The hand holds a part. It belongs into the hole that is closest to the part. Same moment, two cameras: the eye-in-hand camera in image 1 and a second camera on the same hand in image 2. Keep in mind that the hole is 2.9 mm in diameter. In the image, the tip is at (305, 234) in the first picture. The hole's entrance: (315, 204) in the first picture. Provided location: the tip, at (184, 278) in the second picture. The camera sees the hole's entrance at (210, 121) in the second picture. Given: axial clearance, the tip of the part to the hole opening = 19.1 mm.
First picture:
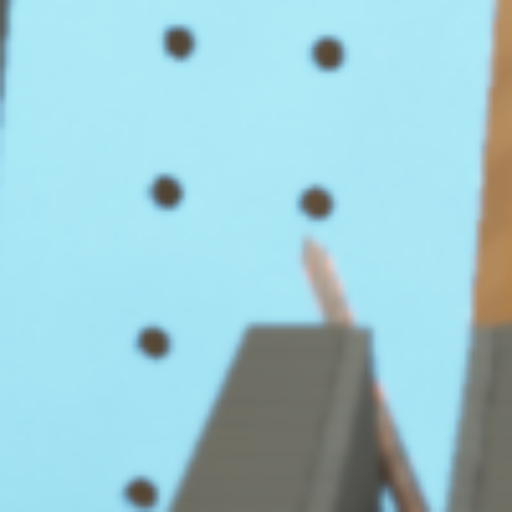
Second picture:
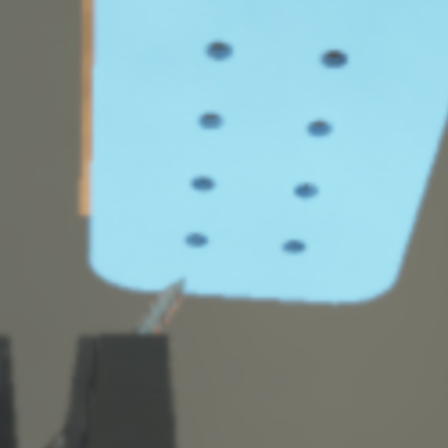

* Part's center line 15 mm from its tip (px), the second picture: (121, 364)
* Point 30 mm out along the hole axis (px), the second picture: (199, 381)
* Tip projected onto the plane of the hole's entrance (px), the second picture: (192, 121)
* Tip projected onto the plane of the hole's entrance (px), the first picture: (340, 202)
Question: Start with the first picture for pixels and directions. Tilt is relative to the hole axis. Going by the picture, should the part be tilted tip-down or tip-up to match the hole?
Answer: tip-down
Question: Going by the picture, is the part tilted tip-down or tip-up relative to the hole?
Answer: tip-up
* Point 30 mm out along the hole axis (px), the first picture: (250, 258)
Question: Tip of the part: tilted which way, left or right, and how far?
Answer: 19° to the left
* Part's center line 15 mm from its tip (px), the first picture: (355, 362)
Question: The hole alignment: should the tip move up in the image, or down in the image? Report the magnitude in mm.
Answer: 0.1 mm down
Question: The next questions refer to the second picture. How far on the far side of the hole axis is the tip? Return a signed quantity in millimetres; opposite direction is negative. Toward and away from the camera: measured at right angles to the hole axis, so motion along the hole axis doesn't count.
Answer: +0.2
